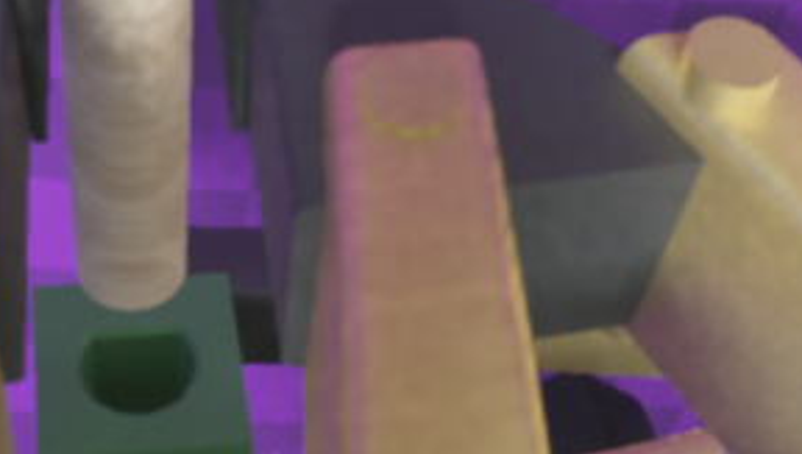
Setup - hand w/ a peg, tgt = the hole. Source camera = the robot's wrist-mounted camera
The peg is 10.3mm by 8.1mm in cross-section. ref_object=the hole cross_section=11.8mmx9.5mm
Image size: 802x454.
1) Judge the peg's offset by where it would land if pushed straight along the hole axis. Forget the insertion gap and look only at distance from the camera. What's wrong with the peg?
Too far from the camera.
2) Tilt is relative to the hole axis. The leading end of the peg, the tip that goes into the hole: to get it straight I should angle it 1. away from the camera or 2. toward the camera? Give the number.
1
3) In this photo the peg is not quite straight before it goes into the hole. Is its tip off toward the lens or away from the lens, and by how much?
Toward the lens, 2°
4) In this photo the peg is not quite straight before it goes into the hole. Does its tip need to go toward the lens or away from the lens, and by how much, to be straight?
Away from the lens, 2°
